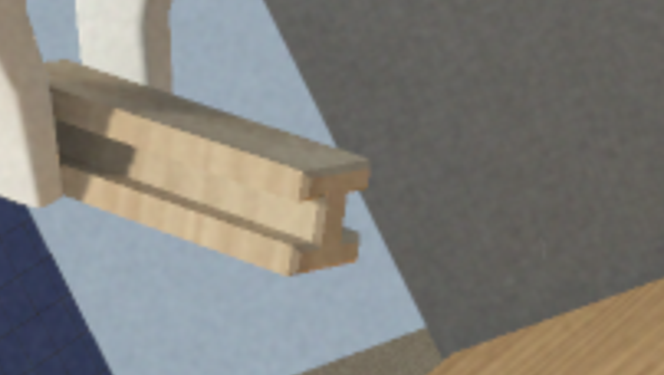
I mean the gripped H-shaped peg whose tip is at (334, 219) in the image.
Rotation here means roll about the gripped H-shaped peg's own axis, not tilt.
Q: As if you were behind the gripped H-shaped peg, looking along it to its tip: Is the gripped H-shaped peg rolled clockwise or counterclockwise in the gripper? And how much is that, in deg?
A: Counterclockwise, 17 degrees
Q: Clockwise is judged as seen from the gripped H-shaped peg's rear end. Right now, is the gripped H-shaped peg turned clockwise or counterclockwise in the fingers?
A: Counterclockwise
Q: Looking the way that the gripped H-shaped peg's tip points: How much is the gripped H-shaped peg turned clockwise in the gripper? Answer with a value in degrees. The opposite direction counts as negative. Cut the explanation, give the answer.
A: -17
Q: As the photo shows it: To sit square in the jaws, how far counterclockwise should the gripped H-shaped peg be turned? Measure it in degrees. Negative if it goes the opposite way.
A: +17
